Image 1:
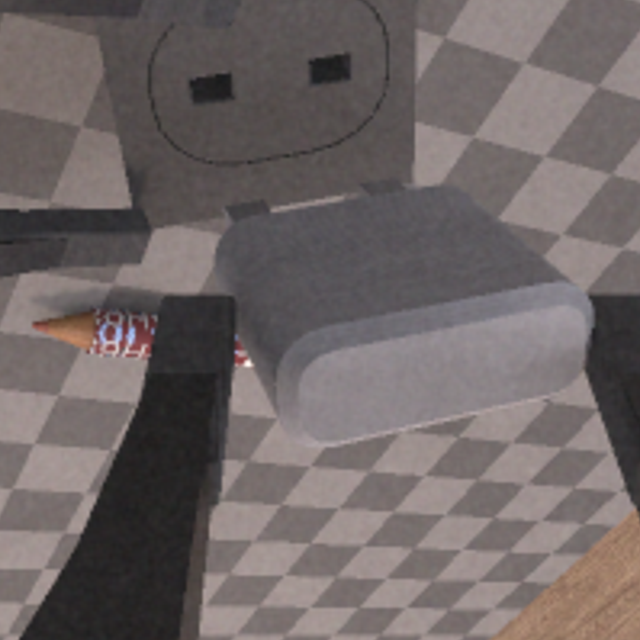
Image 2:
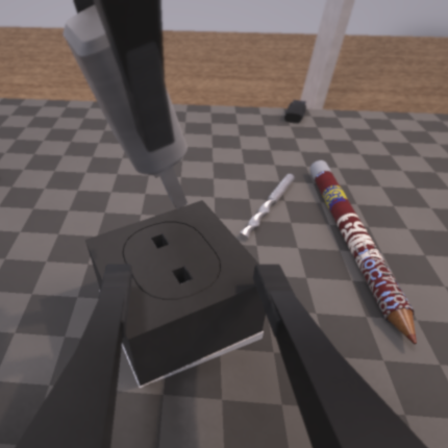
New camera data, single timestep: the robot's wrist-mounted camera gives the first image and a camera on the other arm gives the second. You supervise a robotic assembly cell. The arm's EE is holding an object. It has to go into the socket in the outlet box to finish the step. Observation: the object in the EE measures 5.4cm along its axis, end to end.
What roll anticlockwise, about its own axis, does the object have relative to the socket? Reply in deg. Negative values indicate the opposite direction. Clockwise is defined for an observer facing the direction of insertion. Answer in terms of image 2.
-4
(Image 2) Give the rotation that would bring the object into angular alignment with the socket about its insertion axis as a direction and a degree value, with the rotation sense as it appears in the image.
anticlockwise 4 deg
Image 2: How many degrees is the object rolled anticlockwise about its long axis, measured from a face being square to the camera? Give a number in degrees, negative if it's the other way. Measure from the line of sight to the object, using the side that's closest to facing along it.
7
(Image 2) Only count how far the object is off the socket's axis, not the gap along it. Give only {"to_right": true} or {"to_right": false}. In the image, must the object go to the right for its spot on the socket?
{"to_right": false}
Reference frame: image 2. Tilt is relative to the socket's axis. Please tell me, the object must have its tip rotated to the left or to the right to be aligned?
To the left.
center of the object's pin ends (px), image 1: (311, 202)
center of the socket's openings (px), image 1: (271, 79)
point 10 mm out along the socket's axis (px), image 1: (283, 109)
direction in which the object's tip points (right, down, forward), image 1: [-0.29, -0.40, 0.87]
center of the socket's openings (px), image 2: (170, 256)
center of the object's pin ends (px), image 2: (168, 186)
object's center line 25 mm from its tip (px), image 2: (140, 123)
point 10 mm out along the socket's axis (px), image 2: (168, 239)
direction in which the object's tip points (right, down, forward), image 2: [0.35, 0.65, 0.68]
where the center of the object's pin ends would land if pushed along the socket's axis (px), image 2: (173, 256)
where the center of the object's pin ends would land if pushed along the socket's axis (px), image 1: (268, 85)
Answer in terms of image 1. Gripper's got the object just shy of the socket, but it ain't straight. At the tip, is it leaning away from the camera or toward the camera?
Away
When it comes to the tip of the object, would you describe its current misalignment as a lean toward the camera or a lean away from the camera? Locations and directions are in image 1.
Away
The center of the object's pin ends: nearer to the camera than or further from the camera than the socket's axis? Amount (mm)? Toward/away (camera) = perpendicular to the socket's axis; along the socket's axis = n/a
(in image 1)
further, 1 mm
